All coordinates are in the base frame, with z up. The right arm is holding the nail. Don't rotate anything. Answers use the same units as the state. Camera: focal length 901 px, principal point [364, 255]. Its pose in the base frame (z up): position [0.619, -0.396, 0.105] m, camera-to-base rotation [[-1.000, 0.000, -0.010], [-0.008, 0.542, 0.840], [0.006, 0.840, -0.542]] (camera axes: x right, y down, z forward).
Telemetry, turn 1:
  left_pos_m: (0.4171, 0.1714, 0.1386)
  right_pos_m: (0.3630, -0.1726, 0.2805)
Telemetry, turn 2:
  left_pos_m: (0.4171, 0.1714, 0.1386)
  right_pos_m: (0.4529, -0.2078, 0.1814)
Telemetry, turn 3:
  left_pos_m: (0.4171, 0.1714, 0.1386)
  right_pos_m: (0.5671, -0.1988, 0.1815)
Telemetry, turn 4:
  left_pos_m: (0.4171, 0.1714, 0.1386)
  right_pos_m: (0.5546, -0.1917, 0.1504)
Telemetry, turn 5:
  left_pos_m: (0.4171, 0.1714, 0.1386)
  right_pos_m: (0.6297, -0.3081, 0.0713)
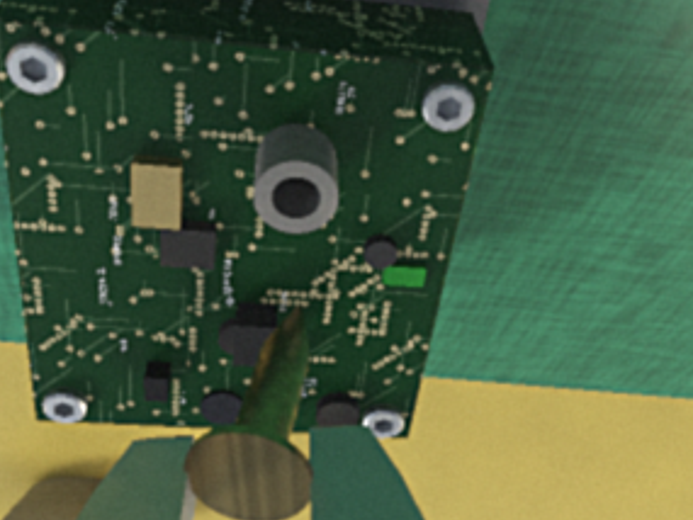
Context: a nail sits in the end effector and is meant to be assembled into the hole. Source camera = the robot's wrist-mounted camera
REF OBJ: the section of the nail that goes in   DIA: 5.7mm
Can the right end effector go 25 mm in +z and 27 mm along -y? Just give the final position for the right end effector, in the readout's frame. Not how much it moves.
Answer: (0.6297, -0.3351, 0.0963)

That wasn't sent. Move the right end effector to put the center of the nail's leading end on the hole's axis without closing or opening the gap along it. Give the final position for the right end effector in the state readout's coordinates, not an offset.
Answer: (0.6299, -0.3131, 0.0694)
